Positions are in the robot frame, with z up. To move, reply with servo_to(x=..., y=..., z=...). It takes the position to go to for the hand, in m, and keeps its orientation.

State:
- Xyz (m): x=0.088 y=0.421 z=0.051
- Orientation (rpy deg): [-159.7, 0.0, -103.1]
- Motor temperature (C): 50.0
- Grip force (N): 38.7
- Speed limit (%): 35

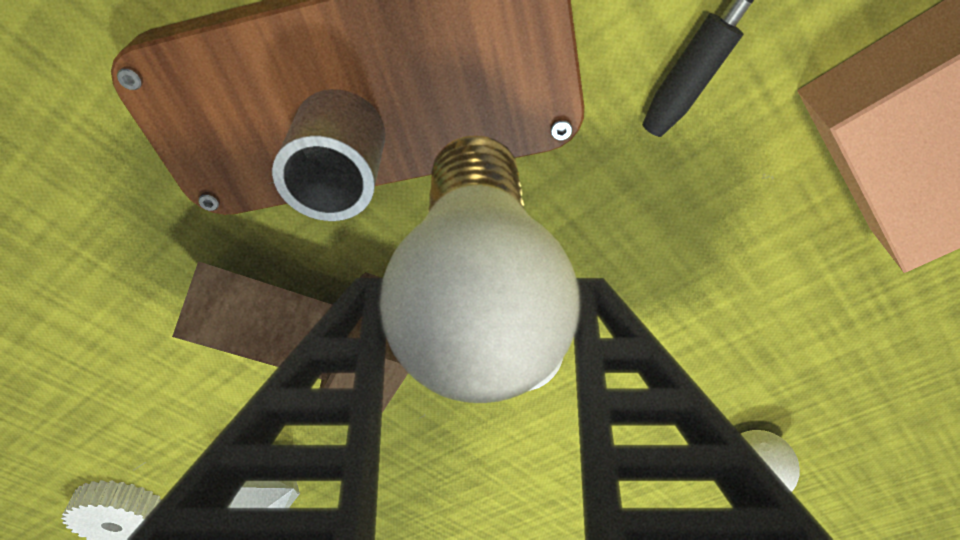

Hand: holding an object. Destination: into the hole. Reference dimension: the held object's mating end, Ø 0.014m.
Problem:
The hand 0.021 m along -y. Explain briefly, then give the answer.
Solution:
Now at x=0.088 y=0.421 z=0.051
Move by x=0.000 y=-0.021 z=0.000
x: 0.088 + 0.000 = 0.088
y: 0.421 - 0.021 = 0.400
z: 0.051 + 0.000 = 0.051
So: servo_to(x=0.088, y=0.400, z=0.051)
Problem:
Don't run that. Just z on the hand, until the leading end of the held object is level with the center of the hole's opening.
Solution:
servo_to(x=0.088, y=0.421, z=0.036)
